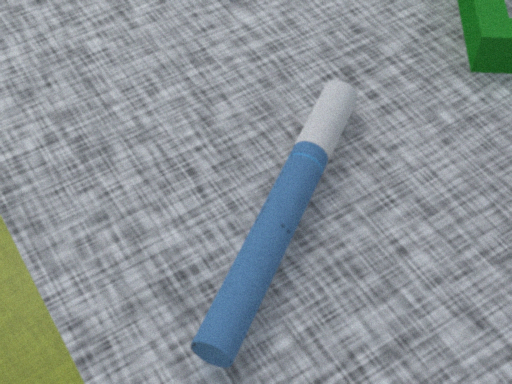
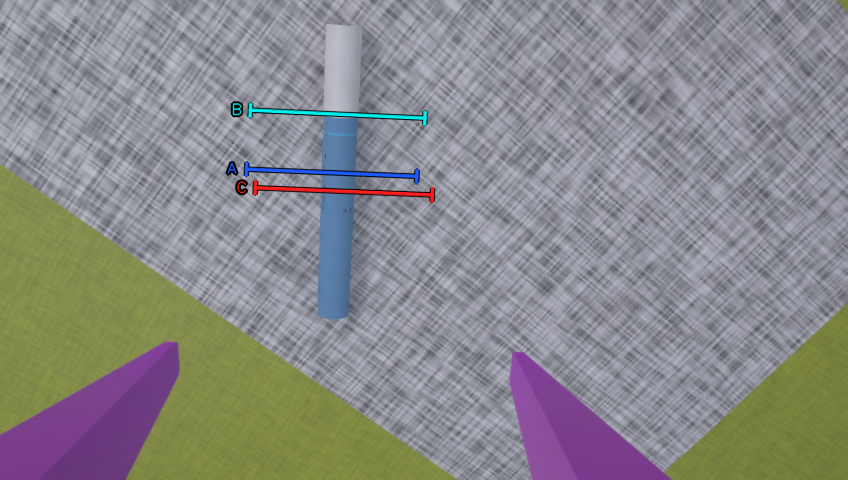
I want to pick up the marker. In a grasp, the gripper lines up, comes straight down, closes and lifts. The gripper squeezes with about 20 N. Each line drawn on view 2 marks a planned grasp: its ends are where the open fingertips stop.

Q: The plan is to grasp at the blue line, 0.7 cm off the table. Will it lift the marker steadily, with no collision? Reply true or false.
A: true
